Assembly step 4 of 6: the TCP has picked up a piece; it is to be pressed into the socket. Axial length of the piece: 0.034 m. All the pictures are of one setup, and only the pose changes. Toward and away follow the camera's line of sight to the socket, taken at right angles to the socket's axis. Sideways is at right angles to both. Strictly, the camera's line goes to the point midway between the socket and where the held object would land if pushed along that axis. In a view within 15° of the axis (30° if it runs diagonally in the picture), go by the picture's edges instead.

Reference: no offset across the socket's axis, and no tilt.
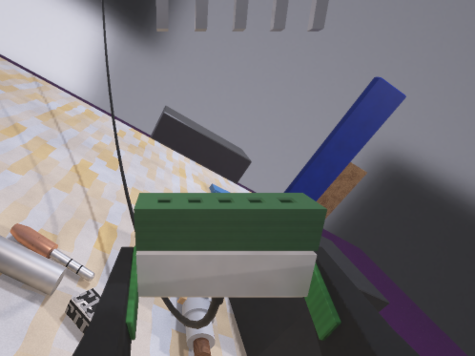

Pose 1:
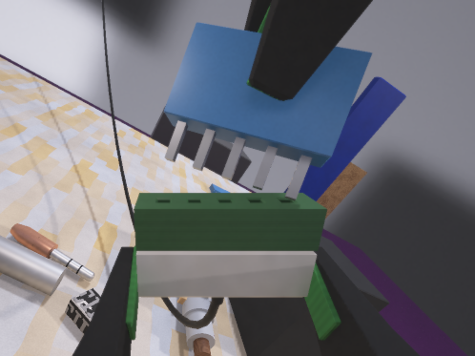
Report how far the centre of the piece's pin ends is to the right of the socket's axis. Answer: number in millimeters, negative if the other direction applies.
-0.2

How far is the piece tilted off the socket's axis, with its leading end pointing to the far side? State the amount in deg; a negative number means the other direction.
-24

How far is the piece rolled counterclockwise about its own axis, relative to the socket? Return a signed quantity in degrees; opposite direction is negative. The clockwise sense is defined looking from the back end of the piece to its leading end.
-20

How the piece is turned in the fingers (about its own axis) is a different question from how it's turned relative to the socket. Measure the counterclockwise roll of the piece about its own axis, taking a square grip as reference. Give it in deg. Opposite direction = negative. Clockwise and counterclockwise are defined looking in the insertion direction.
-24

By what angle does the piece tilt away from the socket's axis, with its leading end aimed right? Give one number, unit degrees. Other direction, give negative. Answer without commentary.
-16
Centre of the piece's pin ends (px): (226, 178)

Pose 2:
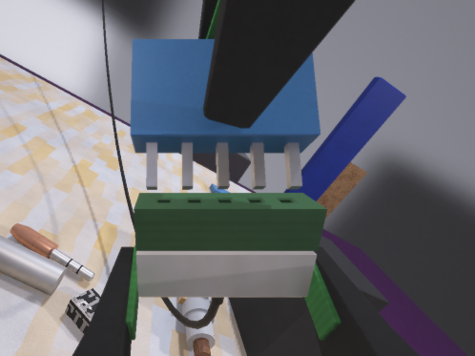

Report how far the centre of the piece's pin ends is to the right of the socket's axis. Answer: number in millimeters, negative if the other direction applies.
-0.7

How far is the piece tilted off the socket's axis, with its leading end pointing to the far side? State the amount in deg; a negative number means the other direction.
-33

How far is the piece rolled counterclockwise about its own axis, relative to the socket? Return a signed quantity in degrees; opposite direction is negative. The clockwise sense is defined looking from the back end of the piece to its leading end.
0

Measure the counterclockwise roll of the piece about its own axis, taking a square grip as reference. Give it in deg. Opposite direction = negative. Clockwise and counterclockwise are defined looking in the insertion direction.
0

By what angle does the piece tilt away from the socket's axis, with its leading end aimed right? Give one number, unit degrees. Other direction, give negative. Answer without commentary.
6
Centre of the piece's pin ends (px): (223, 187)

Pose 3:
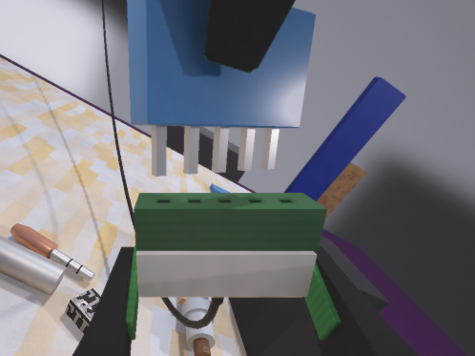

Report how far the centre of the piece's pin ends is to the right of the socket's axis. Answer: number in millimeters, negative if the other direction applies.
-2.2

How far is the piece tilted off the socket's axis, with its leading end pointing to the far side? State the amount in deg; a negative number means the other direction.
-5

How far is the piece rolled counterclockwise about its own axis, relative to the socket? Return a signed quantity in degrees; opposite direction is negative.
28

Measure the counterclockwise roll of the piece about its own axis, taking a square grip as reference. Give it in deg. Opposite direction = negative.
32

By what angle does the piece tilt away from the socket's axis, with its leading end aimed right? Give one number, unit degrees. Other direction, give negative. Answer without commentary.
0
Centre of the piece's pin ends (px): (218, 171)

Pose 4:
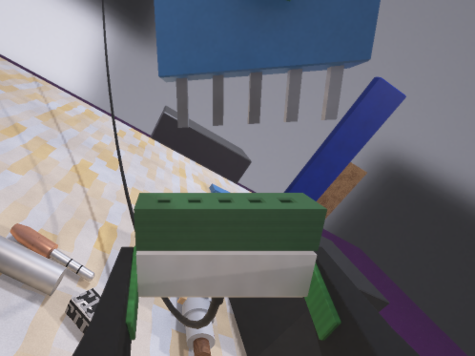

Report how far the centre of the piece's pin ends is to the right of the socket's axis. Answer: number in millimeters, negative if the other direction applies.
5.0

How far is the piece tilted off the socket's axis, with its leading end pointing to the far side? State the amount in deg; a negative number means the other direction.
-2

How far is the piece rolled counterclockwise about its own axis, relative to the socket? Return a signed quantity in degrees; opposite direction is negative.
-8

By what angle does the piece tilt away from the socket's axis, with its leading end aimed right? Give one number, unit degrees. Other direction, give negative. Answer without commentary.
4
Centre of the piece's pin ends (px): (253, 123)

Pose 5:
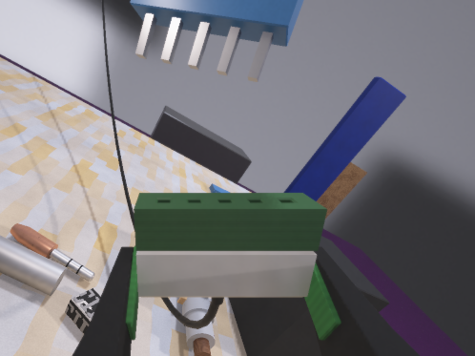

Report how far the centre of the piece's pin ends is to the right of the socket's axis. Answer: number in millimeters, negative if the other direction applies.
-10.1

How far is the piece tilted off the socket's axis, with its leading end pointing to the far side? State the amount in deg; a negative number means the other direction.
-13

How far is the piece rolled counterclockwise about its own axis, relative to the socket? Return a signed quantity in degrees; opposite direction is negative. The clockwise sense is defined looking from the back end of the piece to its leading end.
-23

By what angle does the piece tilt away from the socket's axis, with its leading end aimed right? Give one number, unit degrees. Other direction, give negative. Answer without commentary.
-16
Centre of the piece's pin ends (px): (193, 67)

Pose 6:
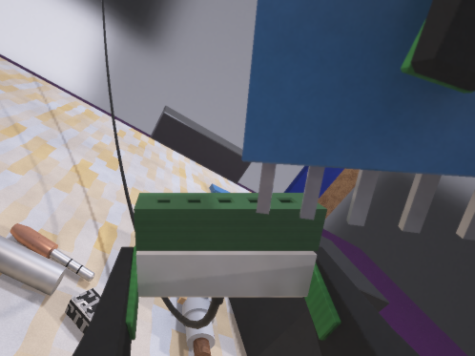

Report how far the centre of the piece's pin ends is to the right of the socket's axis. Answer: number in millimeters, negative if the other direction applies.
26.4

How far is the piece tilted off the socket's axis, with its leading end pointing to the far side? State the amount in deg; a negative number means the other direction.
0

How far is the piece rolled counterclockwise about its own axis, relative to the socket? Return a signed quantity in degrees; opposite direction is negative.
-22

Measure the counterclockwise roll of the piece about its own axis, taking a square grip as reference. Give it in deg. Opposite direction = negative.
-23

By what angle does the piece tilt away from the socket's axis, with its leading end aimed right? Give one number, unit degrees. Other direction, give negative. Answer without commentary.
0
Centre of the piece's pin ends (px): (354, 222)

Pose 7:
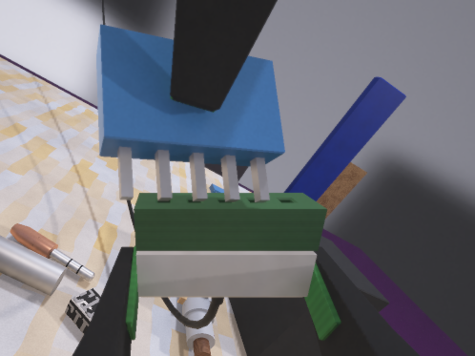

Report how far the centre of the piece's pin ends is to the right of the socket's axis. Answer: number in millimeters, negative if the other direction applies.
-5.9

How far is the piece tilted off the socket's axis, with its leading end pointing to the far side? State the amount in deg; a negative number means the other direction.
-32

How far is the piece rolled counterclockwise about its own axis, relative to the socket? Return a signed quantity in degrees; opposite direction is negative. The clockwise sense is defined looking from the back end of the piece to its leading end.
20

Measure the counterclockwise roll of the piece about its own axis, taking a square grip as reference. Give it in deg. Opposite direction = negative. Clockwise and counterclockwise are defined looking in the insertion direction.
21

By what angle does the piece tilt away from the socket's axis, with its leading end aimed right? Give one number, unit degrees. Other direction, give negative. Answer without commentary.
9
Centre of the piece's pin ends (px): (200, 200)
